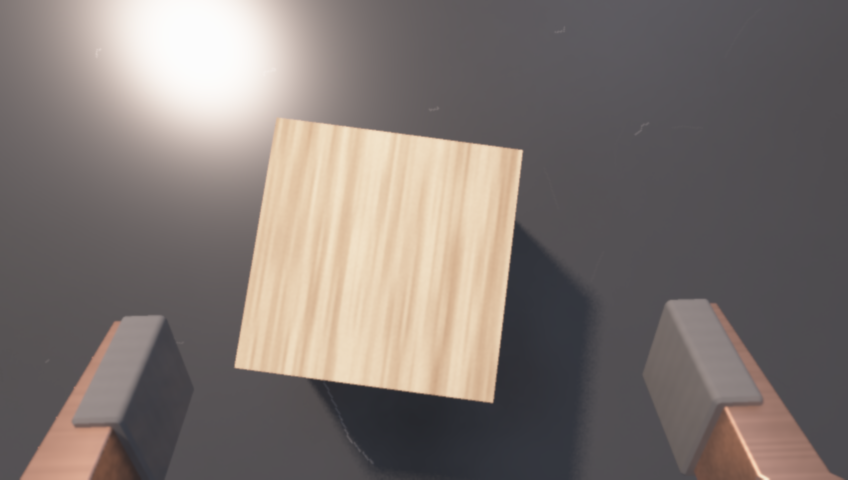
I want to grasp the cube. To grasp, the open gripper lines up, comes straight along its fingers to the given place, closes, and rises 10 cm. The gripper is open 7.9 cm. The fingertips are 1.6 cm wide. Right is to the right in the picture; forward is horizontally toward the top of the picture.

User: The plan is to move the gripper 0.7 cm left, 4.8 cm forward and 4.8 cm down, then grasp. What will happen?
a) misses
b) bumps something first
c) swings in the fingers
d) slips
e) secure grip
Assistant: e

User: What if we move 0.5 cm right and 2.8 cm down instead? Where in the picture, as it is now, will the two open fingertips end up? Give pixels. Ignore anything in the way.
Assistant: [258, 344] and [626, 333]

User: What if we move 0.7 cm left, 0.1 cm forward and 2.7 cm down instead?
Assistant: [198, 341] and [571, 330]

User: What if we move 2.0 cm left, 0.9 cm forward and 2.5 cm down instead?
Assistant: [135, 303] and [512, 292]
